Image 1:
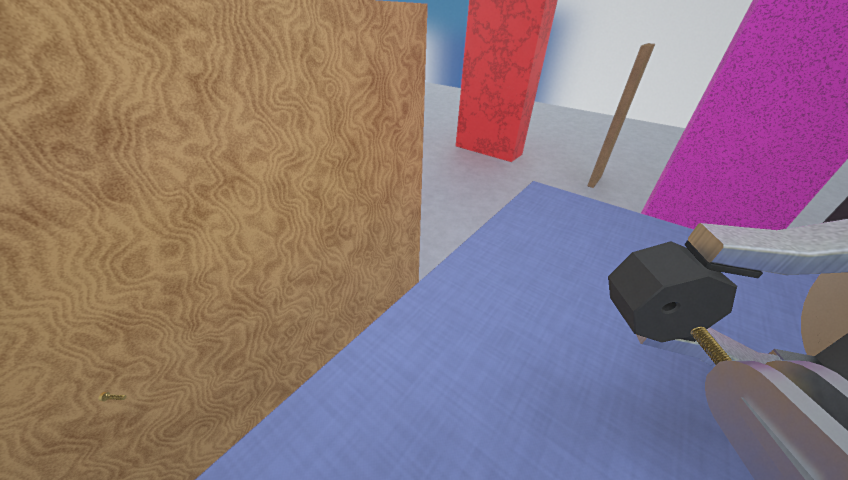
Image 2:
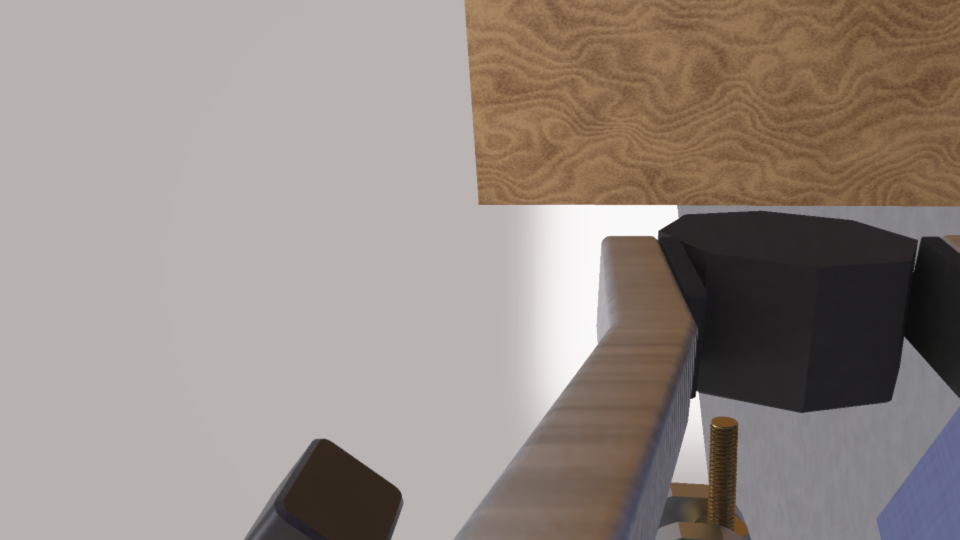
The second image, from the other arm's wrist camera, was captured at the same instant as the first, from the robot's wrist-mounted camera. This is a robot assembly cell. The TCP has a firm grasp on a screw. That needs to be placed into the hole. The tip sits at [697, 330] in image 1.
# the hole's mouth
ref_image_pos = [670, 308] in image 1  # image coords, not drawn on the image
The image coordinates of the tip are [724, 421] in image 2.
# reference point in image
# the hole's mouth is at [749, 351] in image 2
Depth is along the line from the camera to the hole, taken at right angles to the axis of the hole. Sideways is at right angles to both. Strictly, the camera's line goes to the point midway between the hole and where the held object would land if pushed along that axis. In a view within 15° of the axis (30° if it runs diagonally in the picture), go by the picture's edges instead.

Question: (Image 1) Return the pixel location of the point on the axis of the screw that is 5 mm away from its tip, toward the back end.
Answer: [710, 345]

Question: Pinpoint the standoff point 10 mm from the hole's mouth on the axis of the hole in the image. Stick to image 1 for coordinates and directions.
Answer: [692, 333]

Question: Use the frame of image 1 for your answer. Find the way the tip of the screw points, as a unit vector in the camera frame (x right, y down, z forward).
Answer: [0.00, -0.62, 0.79]

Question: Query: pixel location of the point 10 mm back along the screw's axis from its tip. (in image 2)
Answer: [722, 485]

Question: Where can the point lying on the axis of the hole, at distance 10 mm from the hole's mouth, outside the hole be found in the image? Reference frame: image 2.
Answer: [743, 417]

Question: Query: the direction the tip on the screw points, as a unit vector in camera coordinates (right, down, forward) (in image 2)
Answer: [-0.04, -0.97, -0.25]

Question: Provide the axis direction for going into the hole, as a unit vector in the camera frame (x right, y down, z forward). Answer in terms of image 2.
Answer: [0.02, -0.97, -0.26]

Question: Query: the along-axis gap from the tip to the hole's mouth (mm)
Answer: 10.9

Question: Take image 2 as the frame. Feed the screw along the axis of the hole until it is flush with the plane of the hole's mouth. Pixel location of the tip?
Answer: [731, 349]

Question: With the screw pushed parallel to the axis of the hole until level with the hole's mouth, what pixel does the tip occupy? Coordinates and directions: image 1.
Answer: [672, 302]

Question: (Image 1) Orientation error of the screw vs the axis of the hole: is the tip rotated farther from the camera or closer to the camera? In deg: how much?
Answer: 2° closer
